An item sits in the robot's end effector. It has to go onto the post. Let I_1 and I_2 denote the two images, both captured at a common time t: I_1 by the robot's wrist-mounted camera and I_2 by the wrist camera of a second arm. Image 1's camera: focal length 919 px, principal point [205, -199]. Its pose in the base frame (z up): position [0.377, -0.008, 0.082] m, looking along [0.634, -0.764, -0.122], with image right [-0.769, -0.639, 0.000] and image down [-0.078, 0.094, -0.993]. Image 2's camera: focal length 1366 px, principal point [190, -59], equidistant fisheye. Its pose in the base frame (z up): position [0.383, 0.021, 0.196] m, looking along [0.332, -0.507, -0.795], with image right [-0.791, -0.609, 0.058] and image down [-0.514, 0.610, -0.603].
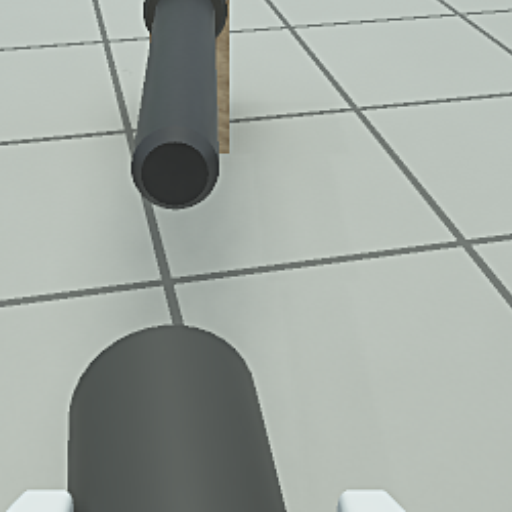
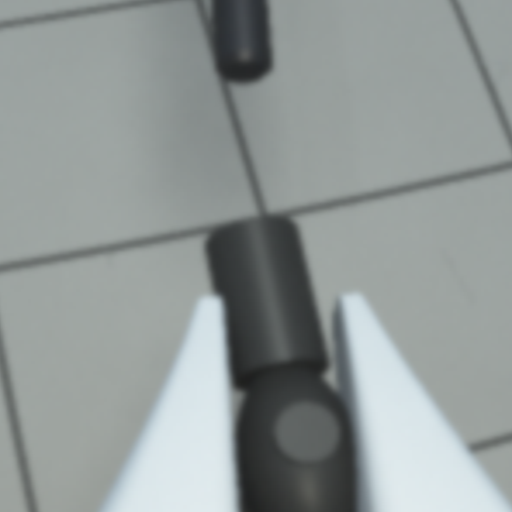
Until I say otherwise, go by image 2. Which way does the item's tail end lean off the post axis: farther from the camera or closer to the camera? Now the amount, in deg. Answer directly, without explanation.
farther, 2 degrees

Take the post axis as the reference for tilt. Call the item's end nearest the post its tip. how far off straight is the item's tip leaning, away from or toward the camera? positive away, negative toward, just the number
-2°

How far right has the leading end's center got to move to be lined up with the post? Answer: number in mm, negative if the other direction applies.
+0.6

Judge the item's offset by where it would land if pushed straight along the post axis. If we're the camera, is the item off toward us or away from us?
away from us

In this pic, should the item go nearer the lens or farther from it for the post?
Nearer

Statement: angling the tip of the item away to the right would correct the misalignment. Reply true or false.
true

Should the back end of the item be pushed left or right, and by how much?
Left, 8°
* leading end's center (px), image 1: [163, 408]
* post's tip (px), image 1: [174, 173]
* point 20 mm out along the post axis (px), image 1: [165, 323]
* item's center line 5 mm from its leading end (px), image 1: [170, 470]
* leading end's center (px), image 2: [251, 235]
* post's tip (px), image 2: [244, 72]
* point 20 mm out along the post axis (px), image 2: [253, 203]
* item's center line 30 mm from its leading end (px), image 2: [297, 452]
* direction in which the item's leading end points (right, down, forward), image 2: [-0.17, -0.80, 0.58]
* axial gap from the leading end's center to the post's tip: 22.6 mm
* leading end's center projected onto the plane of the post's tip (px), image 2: [241, 88]
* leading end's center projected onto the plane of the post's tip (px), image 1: [174, 216]
